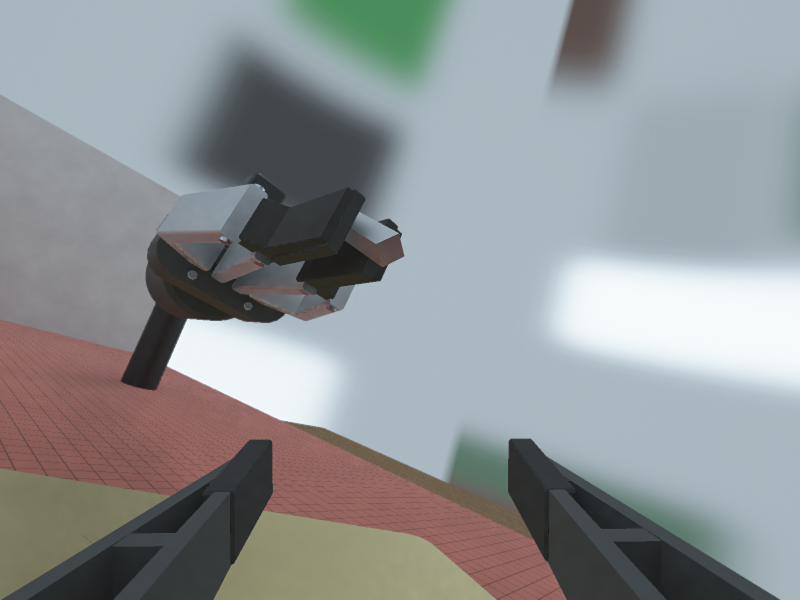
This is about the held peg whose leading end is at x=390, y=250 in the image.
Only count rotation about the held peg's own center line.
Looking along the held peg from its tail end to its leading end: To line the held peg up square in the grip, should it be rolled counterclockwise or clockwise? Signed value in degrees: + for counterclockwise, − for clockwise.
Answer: -31.5

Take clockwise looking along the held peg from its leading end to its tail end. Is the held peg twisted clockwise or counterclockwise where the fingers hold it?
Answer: clockwise

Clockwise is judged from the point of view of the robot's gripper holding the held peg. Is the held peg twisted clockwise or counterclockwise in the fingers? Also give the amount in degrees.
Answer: 31.5° counterclockwise
